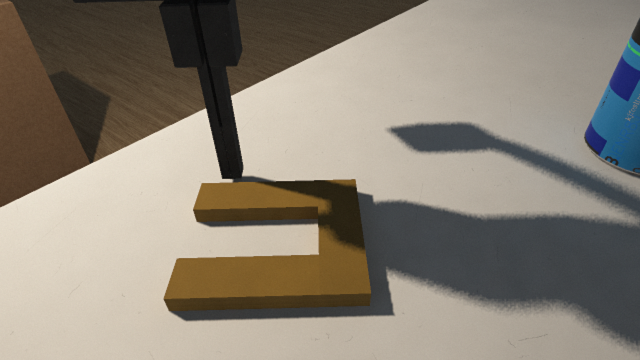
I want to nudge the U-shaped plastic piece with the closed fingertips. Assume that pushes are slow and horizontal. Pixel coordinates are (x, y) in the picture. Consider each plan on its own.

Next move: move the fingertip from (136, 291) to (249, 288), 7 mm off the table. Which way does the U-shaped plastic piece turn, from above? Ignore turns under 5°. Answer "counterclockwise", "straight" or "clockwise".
counterclockwise

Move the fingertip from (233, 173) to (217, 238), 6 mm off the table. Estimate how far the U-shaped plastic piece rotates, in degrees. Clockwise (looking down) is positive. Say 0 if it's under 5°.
-29

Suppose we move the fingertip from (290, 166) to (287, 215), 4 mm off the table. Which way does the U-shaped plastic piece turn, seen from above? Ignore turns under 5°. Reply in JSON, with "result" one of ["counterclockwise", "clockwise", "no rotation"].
{"result": "no rotation"}

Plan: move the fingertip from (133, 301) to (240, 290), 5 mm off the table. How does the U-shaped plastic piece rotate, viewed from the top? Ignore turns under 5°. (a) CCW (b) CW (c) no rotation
a

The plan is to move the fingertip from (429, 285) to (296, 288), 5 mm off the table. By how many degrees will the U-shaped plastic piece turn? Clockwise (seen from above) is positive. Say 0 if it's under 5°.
24

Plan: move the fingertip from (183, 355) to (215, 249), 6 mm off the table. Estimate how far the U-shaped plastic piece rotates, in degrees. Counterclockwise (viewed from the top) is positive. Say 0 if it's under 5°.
-23

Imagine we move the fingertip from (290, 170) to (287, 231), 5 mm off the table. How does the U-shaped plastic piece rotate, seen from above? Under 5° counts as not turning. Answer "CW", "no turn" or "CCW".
no turn

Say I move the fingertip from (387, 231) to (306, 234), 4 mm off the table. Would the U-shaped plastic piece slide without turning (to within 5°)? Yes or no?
Yes

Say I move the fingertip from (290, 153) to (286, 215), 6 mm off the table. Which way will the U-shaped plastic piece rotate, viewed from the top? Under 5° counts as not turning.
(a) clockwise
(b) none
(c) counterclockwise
b

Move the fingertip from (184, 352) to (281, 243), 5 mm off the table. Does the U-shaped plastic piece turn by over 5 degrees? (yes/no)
no

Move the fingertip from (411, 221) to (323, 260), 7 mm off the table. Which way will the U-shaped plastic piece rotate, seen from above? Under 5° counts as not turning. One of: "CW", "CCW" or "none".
CW

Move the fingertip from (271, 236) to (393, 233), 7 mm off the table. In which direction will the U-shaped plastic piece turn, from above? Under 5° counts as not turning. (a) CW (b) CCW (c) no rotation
c
